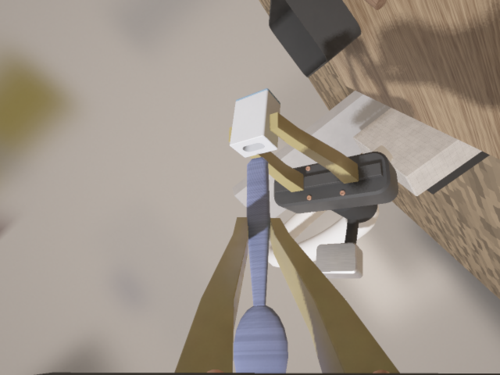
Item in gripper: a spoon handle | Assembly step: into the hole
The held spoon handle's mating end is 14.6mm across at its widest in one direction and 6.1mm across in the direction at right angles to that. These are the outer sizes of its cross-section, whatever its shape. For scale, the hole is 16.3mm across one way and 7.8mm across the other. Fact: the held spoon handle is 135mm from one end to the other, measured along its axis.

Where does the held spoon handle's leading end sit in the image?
[257, 159]

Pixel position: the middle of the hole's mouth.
[253, 147]

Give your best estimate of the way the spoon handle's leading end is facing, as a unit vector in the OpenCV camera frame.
[0.00, -0.86, 0.52]

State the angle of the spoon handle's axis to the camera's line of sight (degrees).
53.9°

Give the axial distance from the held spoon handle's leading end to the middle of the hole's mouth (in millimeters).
6.0 mm

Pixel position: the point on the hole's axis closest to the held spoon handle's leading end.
[252, 155]

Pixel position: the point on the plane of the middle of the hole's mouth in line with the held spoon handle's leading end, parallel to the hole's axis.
[258, 151]

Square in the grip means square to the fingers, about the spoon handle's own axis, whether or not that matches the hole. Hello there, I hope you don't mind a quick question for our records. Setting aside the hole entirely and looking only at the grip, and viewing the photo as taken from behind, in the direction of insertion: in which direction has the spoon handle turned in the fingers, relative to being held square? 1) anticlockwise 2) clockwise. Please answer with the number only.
1

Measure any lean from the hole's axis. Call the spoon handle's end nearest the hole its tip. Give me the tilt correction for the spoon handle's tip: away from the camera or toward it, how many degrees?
Toward the camera, 7.8°

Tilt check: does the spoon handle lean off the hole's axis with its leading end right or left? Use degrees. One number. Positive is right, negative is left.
-5.0

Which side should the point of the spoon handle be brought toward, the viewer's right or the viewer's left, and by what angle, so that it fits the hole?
The viewer's right, 5.0°

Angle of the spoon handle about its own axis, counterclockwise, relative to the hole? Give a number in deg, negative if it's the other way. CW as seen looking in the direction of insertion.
-16.0

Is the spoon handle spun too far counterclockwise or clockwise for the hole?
Clockwise

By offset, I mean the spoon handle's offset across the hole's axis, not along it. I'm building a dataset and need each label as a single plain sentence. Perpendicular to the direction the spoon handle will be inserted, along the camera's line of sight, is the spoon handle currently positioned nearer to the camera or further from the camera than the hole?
It is positioned further from the camera.

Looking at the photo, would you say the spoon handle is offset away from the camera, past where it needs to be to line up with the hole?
Yes
